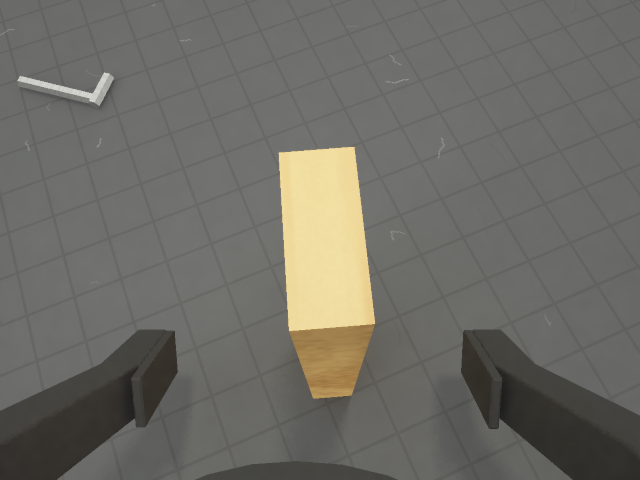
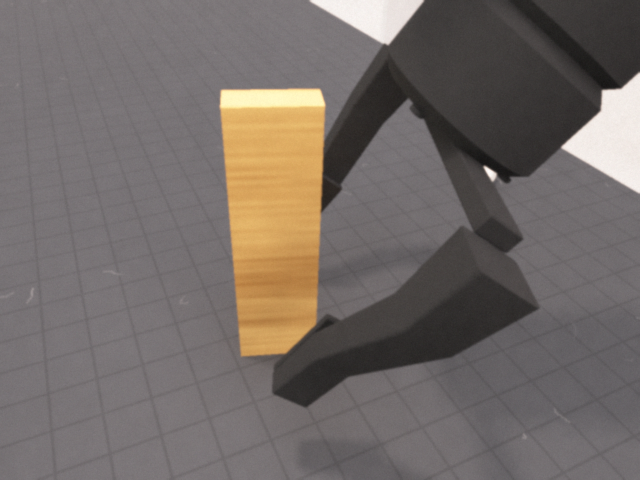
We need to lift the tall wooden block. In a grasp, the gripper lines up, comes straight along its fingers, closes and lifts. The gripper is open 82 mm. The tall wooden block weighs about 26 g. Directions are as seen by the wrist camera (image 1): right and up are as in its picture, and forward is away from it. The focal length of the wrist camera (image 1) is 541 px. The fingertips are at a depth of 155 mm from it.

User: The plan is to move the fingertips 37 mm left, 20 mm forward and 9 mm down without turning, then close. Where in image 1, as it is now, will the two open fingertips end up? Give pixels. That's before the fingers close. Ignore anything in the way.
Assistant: (79, 367) and (330, 367)

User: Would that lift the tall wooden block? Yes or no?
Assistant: No

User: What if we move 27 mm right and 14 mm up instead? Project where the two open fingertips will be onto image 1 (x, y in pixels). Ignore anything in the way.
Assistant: (269, 303) and (555, 303)

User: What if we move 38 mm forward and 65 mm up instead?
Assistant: (204, 147) and (433, 145)

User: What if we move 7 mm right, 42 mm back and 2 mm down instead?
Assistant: (156, 401) and (547, 402)

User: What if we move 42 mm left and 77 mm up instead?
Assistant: (31, 85) and (315, 82)

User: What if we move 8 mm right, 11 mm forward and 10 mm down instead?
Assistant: (210, 374) and (476, 375)
